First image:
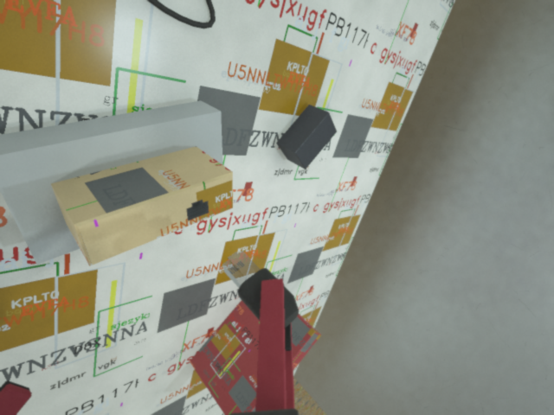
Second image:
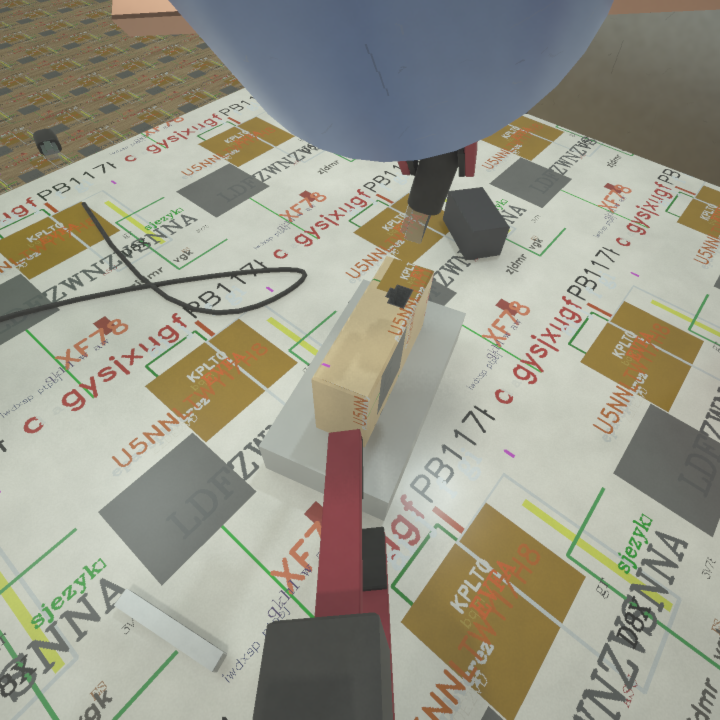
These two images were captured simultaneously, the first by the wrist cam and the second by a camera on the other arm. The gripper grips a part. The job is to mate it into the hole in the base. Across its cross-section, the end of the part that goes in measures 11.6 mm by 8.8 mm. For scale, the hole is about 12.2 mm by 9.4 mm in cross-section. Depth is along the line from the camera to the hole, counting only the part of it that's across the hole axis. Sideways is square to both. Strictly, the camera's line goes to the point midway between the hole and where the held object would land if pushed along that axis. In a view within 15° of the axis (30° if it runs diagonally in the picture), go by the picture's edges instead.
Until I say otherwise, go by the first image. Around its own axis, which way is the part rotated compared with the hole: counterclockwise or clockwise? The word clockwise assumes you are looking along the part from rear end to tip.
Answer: Counterclockwise
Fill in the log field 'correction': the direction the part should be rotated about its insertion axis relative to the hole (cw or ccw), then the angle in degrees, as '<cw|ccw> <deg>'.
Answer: cw 10.9
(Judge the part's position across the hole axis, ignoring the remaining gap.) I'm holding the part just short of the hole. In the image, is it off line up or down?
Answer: down
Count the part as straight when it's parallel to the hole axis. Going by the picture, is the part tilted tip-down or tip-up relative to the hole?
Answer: tip-up
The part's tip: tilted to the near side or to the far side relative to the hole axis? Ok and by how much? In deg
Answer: Near side, 8.0°
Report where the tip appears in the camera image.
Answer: (233,260)
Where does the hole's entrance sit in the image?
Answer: (197,210)
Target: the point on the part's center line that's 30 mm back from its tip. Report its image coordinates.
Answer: (274,305)
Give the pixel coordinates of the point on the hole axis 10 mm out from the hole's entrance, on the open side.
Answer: (207,219)
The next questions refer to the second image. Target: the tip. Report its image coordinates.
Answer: (414,232)
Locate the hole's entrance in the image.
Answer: (400,296)
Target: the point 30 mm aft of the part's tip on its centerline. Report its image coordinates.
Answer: (438,162)
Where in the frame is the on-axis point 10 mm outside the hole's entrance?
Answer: (402,280)
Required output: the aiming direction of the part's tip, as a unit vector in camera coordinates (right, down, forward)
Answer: [-0.17, 0.56, 0.81]
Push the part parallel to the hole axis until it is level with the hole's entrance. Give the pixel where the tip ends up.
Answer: (403,305)
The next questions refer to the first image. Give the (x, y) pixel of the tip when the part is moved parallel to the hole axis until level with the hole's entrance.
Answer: (190,218)
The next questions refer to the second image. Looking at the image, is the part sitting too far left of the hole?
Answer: No
